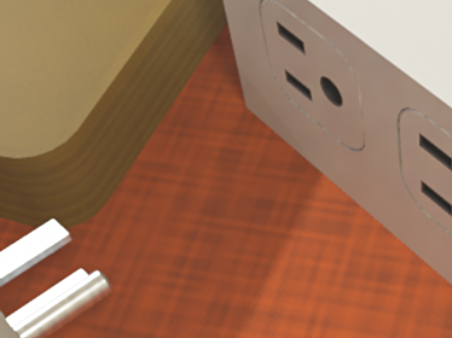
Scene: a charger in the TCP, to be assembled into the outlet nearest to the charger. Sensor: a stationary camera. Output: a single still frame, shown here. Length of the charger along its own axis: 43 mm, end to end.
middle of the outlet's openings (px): [311, 75]
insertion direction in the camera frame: [0.74, -0.55, 0.38]
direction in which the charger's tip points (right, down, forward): [0.74, -0.55, 0.38]
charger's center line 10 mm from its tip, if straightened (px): [42, 298]
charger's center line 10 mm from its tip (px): [42, 298]
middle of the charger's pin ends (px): [90, 265]
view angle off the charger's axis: 82°
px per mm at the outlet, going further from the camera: 2.1

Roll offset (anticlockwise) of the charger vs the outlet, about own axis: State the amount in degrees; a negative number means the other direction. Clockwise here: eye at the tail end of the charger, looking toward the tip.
+15
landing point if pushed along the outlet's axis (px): [318, 114]

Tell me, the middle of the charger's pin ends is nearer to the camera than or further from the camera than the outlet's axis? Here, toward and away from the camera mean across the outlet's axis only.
further

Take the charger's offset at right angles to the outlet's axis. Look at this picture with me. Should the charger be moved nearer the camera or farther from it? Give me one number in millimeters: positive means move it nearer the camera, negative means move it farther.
+7.6 mm
